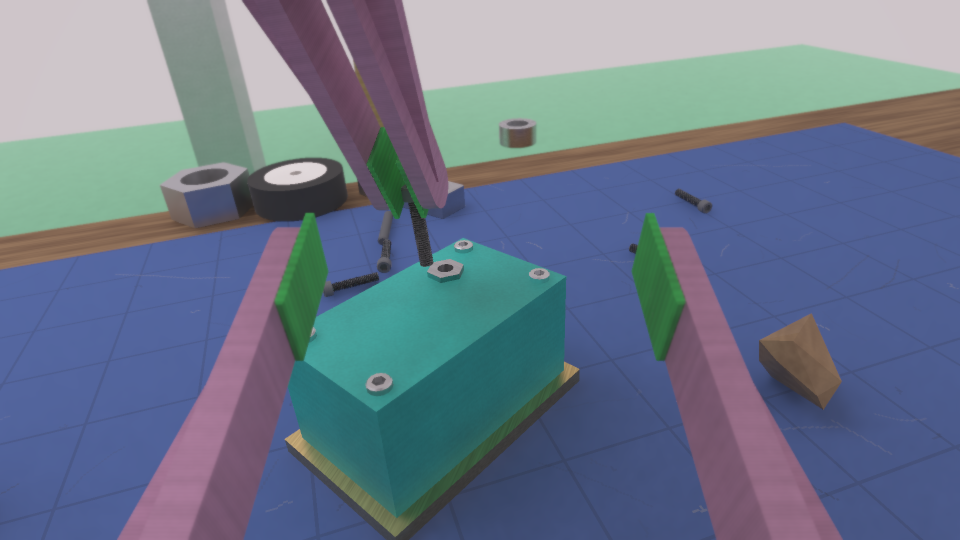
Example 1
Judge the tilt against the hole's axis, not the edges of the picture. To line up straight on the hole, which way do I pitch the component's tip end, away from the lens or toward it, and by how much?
Away from the lens, 4.3°
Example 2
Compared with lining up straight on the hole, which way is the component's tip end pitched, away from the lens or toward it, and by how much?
Toward the lens, 4.3°
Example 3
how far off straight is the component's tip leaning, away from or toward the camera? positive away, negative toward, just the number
-4.3°
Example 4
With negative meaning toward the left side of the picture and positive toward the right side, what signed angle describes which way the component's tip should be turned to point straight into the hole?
-4.0°
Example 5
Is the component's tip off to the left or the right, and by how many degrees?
The right, 4.0°
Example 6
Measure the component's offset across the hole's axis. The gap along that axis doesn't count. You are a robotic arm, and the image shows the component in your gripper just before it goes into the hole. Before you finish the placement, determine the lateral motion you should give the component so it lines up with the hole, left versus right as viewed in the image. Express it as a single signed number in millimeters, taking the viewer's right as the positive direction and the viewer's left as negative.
+5.1 mm
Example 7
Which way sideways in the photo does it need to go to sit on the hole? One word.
right
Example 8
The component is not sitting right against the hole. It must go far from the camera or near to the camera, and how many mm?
Far from the camera, by 4.5 mm.
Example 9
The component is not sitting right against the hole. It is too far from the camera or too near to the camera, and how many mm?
Too near to the camera, by 4.5 mm.
